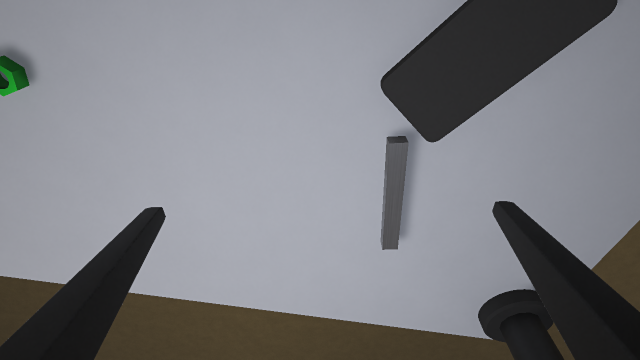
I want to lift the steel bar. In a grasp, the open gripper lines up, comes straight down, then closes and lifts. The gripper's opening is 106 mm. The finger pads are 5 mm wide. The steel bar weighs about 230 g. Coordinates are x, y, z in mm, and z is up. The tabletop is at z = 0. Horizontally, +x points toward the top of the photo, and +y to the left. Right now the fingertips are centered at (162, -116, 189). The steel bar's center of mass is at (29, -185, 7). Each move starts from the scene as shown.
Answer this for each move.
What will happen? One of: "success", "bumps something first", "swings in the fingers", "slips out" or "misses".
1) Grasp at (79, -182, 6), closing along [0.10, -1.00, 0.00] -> success
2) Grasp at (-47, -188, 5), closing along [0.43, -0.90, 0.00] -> misses
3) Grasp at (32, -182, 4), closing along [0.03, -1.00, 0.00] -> success
